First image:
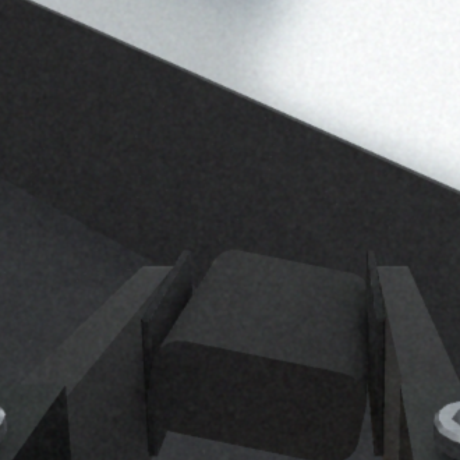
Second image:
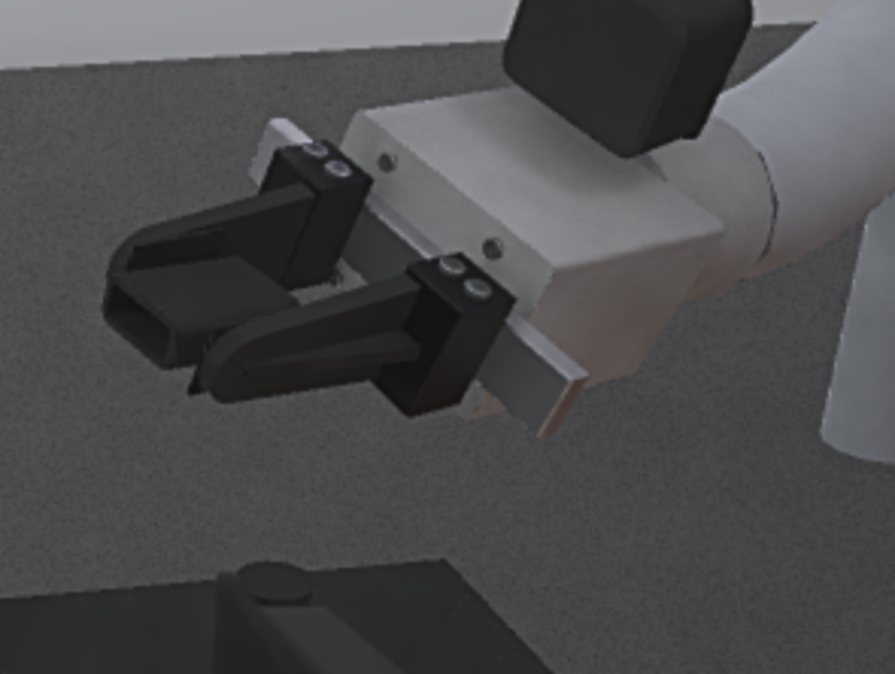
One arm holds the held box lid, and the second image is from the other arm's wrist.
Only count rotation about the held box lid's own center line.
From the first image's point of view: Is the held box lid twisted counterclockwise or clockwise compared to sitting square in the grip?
Clockwise
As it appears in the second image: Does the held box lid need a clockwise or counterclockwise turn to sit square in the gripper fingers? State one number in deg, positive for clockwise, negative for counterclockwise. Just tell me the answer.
11
